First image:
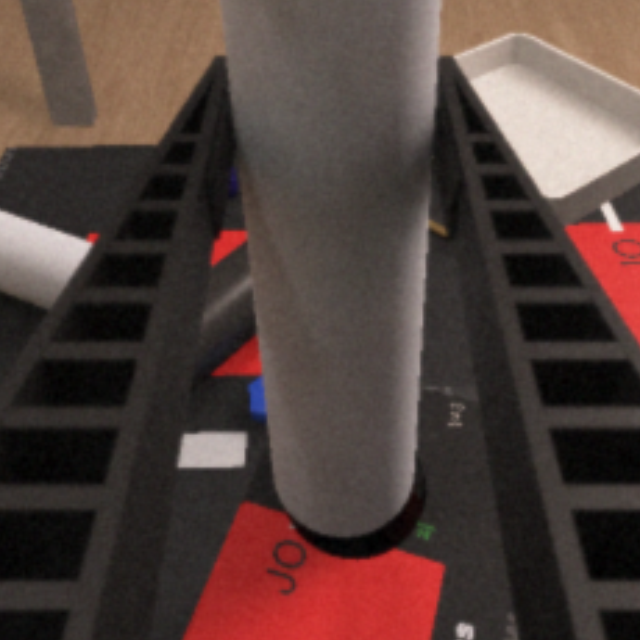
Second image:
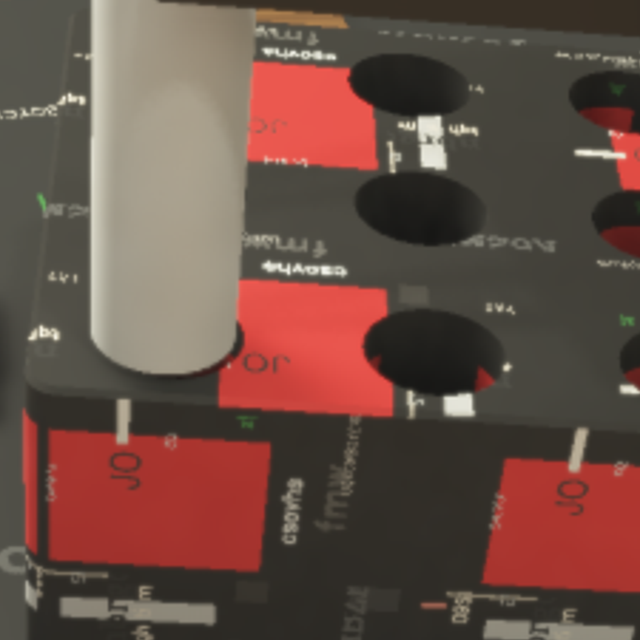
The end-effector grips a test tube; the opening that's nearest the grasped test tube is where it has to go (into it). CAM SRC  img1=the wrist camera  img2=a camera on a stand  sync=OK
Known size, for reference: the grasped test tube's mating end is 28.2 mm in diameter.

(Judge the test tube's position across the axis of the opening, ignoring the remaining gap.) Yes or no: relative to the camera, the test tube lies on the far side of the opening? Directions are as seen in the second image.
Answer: No
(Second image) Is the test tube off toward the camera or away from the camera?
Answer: toward the camera
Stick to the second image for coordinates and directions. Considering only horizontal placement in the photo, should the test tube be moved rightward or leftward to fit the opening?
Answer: It should be moved rightward.
